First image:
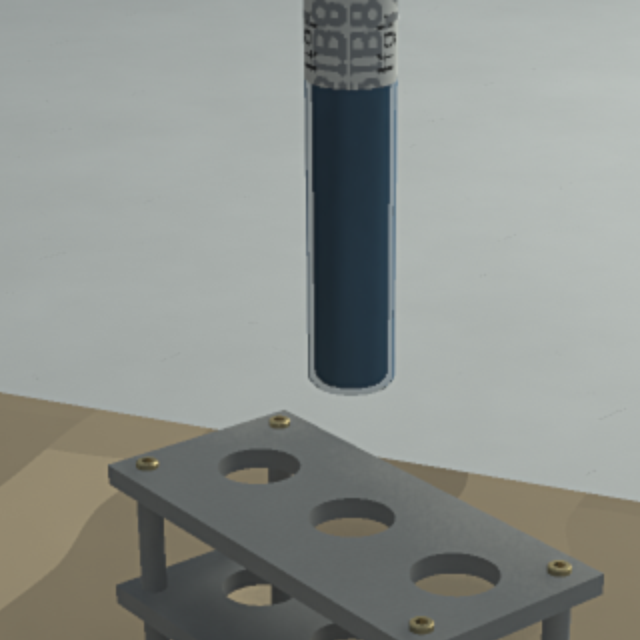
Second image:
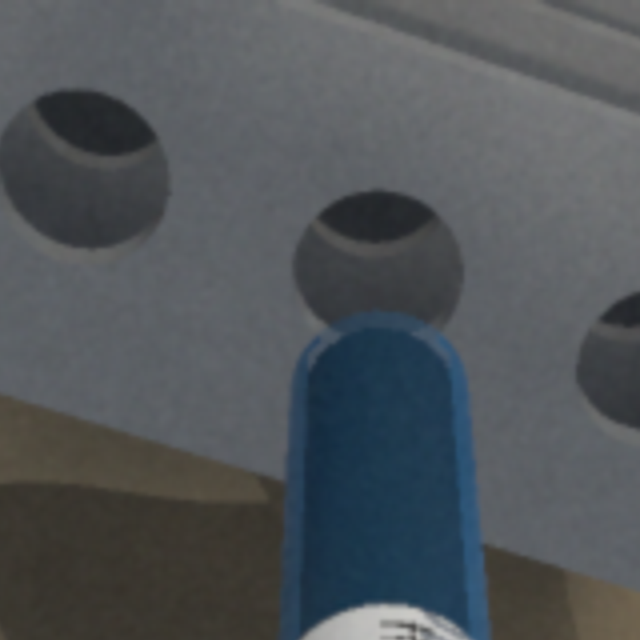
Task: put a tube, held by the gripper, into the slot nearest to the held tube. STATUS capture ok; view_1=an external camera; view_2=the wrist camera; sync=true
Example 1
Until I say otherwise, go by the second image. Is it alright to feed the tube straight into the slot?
Yes. It's lined up and straight, so slide it straight in.
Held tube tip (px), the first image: (351, 380)
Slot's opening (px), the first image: (351, 517)
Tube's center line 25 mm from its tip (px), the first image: (351, 243)
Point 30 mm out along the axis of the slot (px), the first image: (351, 363)
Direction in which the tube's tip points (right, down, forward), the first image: [-0.01, 0.88, 0.48]
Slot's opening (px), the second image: (377, 276)
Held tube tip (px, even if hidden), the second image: (379, 393)
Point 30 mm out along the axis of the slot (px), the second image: (380, 408)
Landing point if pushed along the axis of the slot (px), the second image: (376, 276)
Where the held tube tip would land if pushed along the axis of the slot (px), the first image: (351, 517)
